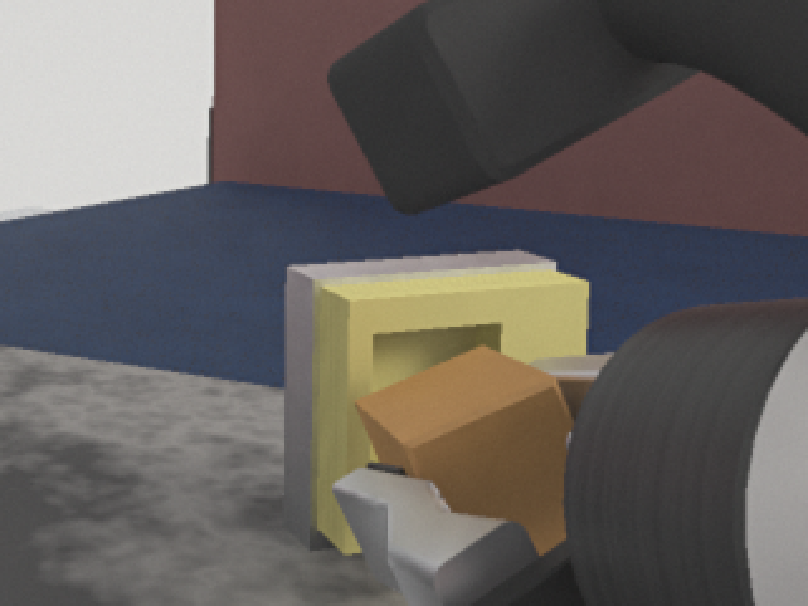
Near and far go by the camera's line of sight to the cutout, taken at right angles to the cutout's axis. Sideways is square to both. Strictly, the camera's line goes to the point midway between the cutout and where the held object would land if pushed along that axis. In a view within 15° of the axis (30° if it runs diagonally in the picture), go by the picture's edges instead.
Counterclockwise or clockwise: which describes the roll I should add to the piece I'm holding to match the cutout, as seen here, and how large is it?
Clockwise, 21°.
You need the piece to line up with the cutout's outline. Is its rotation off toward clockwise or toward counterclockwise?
It's off toward counterclockwise.
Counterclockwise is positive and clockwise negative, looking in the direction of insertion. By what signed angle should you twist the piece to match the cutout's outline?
-21°
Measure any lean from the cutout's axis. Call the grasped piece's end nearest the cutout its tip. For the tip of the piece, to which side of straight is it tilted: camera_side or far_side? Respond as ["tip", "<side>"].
["tip", "far_side"]
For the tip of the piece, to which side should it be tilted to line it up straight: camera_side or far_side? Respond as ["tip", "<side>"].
["tip", "camera_side"]
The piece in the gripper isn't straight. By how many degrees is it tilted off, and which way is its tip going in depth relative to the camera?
16°, tip away from the camera
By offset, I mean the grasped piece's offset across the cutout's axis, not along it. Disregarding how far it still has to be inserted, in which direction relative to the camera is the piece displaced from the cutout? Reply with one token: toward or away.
toward
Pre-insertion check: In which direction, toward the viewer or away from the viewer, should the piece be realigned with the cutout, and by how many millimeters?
Away from the viewer, 3 mm
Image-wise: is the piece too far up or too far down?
Too far down
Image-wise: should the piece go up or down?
Up
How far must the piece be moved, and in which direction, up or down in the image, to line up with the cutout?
7 mm up
